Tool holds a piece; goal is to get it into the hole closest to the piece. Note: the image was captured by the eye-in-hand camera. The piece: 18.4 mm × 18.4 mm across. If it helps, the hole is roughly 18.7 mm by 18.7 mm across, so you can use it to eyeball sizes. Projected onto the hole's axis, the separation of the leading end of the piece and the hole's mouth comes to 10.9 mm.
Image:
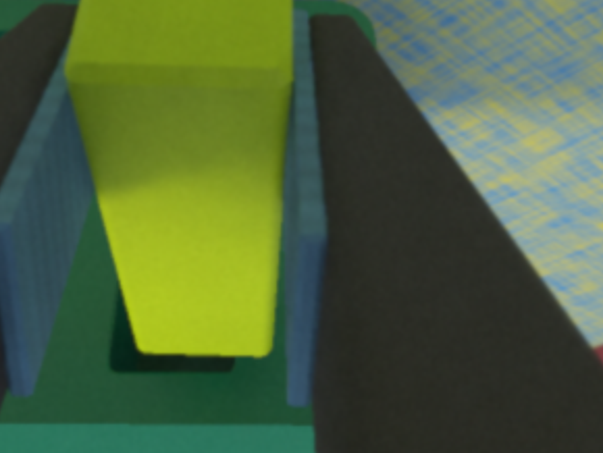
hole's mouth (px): (175, 308)
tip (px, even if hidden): (208, 290)
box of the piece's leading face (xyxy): [146, 236, 265, 350]
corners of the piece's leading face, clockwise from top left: (159, 236), (265, 239), (263, 350), (146, 346)
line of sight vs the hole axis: 23°
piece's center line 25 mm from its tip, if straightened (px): (199, 201)
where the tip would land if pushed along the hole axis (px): (212, 321)

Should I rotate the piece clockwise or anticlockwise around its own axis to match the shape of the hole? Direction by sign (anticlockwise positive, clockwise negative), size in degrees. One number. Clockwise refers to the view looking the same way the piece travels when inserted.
+1

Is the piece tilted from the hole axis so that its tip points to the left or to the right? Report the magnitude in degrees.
left, 1°

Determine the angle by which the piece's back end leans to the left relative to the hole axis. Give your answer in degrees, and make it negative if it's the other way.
-1

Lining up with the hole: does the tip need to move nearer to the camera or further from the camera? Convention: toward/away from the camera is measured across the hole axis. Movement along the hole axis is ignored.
further

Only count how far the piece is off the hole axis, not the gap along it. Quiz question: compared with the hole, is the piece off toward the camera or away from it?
Toward it

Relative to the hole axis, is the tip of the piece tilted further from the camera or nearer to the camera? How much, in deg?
further, 1°

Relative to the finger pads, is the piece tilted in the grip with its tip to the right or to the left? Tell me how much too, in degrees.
right, 1°
